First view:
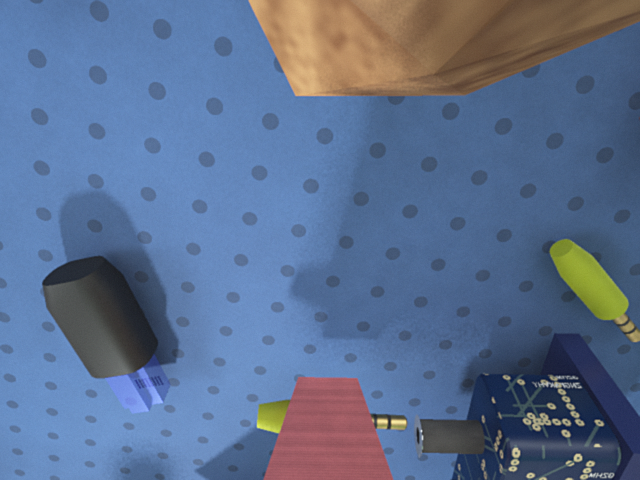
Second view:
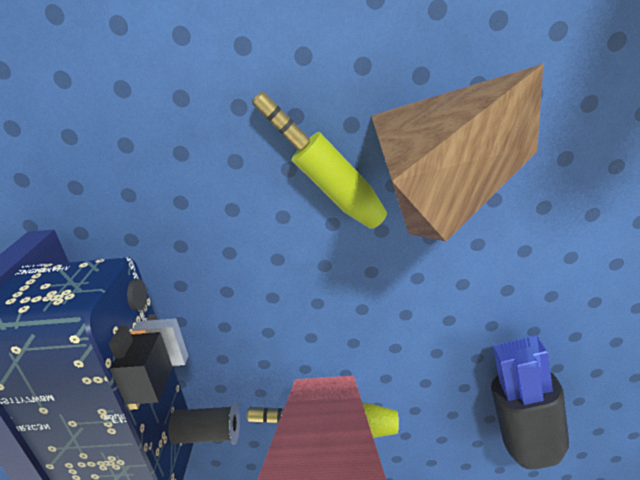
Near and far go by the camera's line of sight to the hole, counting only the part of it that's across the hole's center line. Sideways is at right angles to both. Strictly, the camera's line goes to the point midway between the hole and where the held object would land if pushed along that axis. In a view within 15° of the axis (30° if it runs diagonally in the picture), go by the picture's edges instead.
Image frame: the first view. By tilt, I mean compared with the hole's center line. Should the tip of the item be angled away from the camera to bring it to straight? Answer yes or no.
no
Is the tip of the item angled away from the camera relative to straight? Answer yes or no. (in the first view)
yes
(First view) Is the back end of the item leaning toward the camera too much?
Yes
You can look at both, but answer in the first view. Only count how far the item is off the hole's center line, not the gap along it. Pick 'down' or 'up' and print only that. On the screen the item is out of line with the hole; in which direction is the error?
up
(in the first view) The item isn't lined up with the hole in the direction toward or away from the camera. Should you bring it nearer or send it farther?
Nearer
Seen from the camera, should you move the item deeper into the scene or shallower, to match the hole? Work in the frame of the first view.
Shallower
